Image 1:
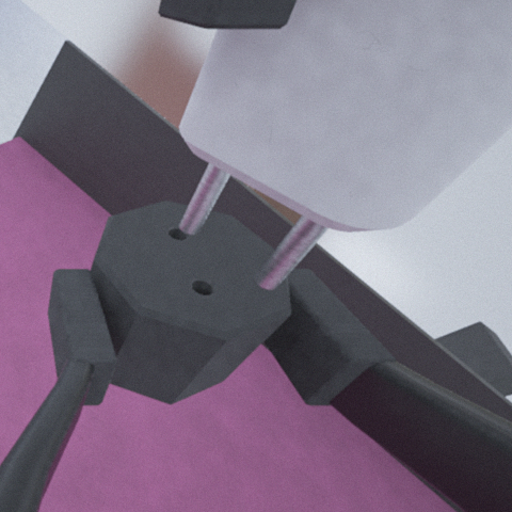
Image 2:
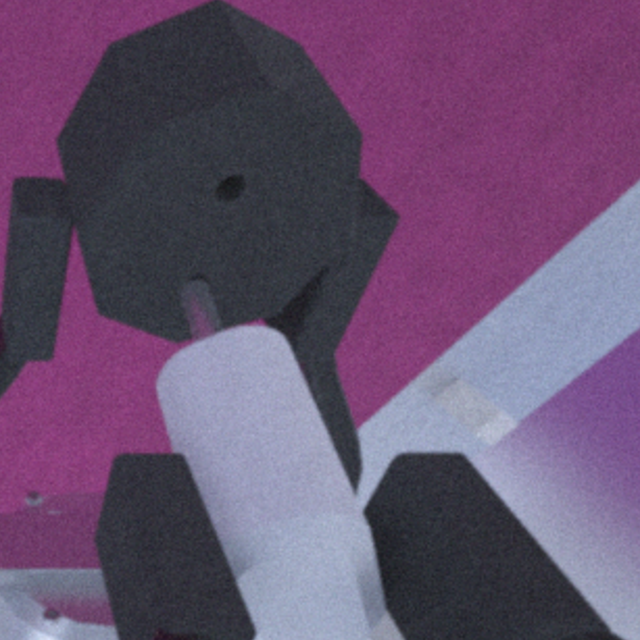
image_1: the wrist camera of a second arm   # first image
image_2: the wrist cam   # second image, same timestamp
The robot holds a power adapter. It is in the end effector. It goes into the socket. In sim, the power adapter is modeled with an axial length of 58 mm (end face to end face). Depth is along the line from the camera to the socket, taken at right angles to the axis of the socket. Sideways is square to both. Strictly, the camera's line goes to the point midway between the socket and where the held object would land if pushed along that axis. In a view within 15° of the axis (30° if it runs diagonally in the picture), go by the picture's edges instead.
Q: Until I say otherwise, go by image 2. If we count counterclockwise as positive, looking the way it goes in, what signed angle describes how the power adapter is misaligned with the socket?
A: 31.5°

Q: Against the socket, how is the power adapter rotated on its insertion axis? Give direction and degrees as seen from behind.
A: Anticlockwise 31.5°

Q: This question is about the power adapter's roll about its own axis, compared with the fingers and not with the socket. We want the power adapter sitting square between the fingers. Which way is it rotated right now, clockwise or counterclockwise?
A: Right now it's rotated counterclockwise, by 31.5°.

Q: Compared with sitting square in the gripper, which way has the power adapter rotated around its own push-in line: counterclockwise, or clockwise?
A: It has rotated counterclockwise, by 31.5 degrees.

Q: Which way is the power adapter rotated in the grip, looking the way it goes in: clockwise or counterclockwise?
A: counterclockwise

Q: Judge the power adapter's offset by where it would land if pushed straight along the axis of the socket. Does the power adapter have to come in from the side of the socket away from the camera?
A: Yes

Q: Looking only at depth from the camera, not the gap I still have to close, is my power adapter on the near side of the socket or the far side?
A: It's on the far side.

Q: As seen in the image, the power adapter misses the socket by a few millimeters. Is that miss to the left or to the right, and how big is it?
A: To the left, 5.6 mm

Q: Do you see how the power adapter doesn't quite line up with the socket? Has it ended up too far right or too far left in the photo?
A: It's ended up too far left.
